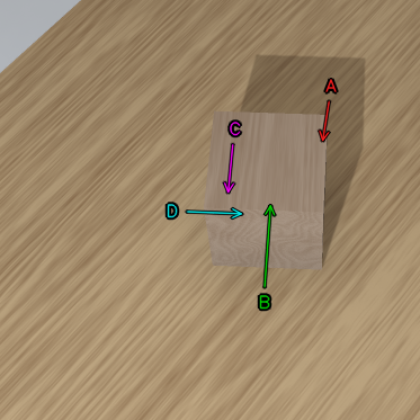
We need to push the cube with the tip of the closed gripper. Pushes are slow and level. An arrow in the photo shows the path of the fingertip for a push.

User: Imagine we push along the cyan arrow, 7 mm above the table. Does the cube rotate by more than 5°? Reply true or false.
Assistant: false
